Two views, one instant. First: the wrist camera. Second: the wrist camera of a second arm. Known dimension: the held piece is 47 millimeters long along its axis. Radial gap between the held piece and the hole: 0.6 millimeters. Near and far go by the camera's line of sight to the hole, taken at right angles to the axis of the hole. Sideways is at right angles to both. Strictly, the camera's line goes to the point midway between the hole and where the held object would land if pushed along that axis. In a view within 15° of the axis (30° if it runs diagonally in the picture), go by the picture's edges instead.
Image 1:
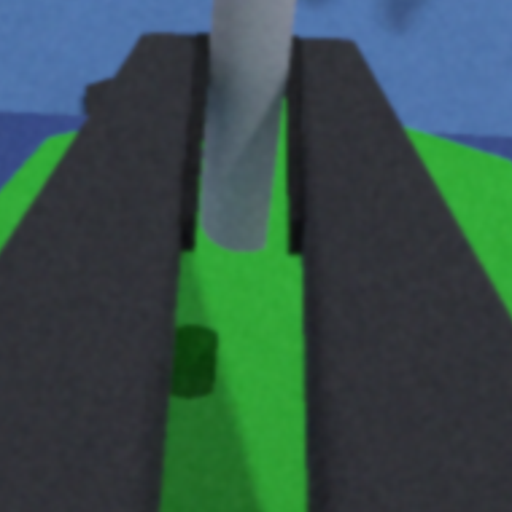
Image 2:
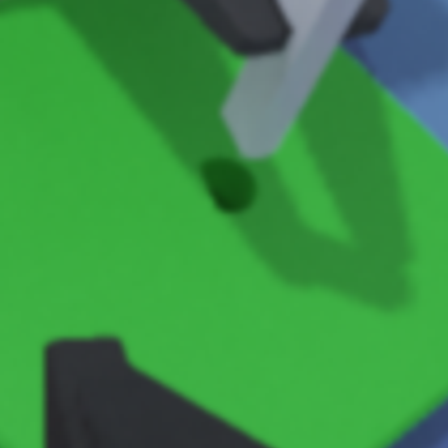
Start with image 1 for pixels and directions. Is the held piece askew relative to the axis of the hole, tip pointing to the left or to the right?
Left
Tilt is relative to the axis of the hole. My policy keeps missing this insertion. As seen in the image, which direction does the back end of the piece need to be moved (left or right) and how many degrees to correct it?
Left, 3 degrees
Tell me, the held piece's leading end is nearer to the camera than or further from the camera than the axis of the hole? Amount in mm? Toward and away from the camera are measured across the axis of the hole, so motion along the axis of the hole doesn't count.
Further, 4.1 mm
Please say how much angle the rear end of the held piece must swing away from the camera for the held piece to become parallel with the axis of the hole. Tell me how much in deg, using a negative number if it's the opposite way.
0
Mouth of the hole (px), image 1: [190, 360]
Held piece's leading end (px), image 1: [241, 220]
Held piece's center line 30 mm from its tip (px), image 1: [257, 55]
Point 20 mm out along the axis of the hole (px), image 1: [189, 278]
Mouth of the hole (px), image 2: [225, 184]
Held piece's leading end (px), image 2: [248, 130]
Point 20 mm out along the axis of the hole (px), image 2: [260, 126]
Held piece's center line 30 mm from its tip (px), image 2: [304, 25]
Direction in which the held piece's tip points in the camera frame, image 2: [-0.06, 0.46, 0.89]
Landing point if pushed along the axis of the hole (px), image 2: [200, 211]
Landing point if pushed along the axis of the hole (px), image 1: [238, 337]
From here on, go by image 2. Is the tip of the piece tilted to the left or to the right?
The tip is tilted to the right.
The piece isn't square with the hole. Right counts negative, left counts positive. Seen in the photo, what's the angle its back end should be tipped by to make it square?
-2°
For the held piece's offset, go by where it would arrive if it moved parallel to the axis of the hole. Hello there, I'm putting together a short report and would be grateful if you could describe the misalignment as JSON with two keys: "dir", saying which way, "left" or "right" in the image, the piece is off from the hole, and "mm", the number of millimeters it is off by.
{"dir": "left", "mm": 1.4}
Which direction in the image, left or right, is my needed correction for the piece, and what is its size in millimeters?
Right, 1.4 mm
